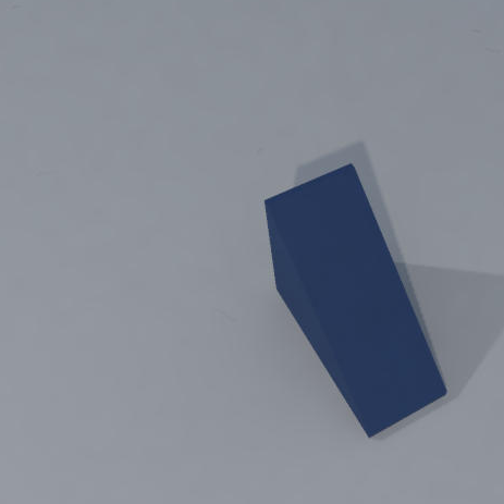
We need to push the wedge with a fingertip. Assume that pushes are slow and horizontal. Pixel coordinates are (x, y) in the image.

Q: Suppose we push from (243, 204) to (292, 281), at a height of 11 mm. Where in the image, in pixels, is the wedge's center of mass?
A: (344, 293)

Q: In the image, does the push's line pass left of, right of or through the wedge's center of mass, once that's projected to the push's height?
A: Left of it

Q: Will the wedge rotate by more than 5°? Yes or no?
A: Yes
